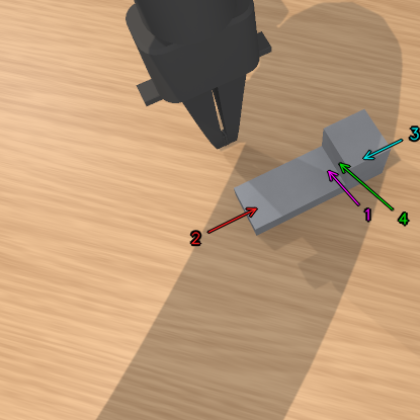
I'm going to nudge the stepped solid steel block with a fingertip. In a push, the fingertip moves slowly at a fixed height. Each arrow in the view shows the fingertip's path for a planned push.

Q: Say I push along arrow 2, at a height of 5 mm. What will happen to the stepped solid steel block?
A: It slides along with almost no turn.
